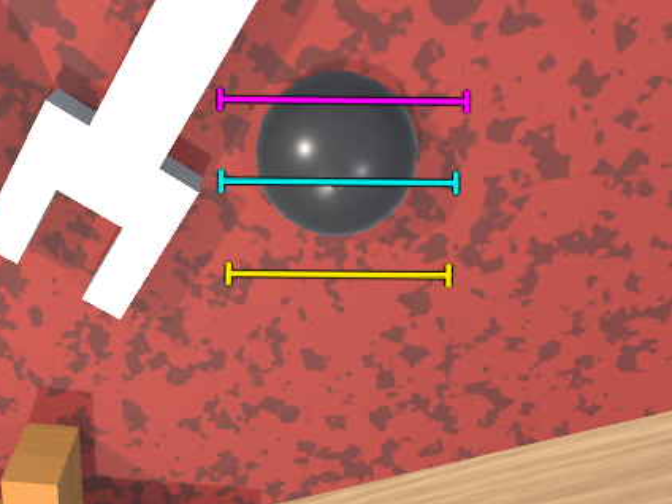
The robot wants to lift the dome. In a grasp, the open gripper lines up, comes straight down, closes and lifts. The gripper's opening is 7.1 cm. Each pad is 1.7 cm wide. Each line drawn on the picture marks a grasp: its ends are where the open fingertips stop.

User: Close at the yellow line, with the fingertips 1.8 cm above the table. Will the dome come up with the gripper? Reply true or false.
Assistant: false
